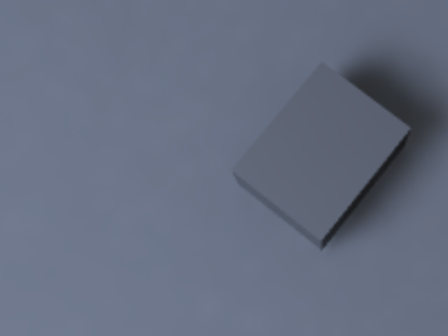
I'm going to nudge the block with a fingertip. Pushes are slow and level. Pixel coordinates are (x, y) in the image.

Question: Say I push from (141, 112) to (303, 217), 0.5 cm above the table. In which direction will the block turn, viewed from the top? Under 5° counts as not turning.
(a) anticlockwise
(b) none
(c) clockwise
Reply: a
